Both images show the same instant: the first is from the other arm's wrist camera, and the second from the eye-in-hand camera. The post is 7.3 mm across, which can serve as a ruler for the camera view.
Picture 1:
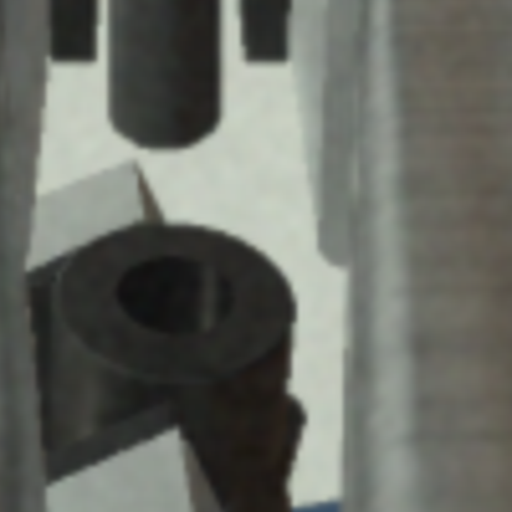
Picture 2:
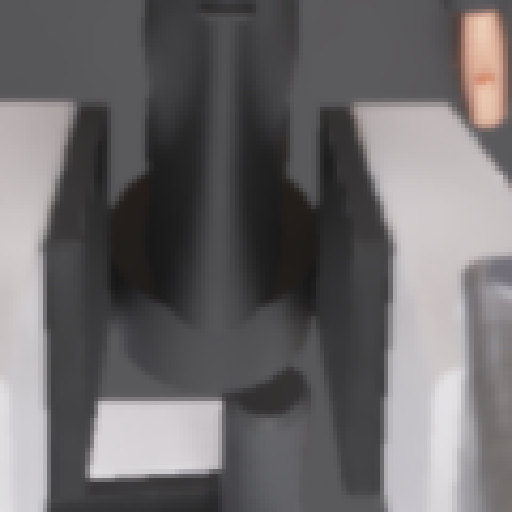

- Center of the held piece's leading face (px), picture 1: (175, 294)
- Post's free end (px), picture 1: (165, 126)
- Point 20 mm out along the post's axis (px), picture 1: (164, 390)
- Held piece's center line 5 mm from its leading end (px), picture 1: (170, 362)
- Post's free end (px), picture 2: (266, 388)
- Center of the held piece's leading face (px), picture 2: (211, 310)
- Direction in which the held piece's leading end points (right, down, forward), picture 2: [-0.04, 0.74, 0.67]
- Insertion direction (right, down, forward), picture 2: [-0.03, 0.77, 0.63]
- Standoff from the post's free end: 9.1 mm
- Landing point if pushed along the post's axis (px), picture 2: (209, 386)
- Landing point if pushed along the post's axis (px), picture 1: (175, 167)
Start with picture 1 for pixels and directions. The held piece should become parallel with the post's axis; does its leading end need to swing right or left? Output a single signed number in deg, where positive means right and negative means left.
-3.3
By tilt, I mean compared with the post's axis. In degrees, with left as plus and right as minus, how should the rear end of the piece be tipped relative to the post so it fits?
-3.3°
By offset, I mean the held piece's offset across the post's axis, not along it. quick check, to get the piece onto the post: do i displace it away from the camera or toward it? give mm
away from the camera, 4.5 mm
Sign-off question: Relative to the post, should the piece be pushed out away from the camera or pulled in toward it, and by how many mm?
Out away from the camera, 4.5 mm
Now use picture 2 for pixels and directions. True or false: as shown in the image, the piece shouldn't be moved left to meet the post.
True
